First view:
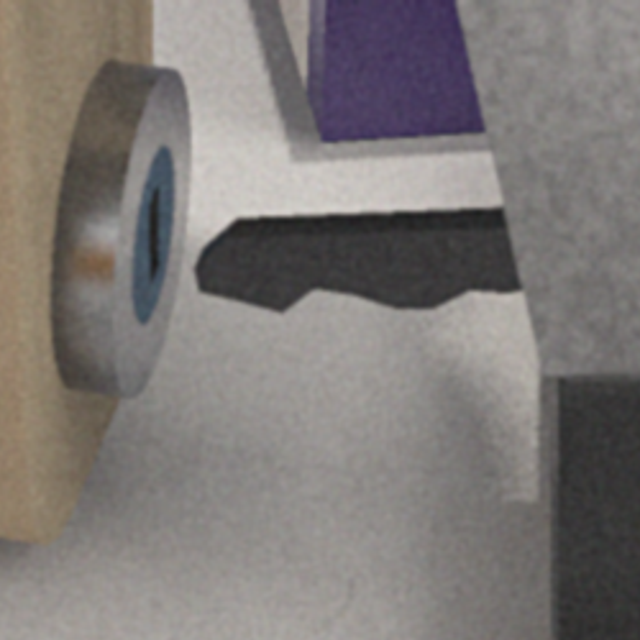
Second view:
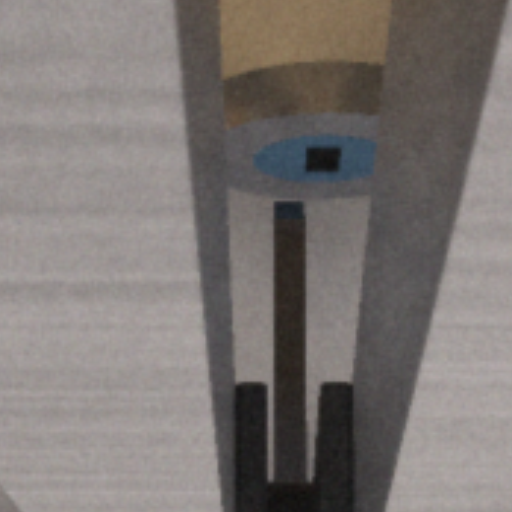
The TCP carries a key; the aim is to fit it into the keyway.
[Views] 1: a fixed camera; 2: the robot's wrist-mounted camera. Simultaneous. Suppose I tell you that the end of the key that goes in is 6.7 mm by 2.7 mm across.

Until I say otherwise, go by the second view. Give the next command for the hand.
Swing the key's back end 12 deg away from the camera, pivoting on its tip. Move the key 3.1 mm right. Then guide it straight in.
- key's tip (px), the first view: (200, 269)
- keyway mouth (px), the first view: (153, 235)
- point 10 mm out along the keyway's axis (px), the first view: (291, 254)
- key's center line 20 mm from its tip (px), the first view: (480, 260)
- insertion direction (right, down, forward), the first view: [-0.98, -0.16, 0.14]
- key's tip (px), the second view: (289, 206)
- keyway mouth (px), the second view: (323, 159)
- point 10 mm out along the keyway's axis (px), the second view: (324, 270)
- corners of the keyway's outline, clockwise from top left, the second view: (306, 146), (342, 145), (338, 172), (304, 172)
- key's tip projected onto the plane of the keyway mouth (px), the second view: (288, 160)
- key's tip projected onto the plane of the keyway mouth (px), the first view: (143, 261)
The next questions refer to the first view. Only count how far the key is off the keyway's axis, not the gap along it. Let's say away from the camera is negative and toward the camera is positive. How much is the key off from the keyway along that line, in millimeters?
+2.4 mm
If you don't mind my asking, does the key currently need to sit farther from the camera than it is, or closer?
farther
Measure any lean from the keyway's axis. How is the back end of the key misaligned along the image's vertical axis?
Tilted up
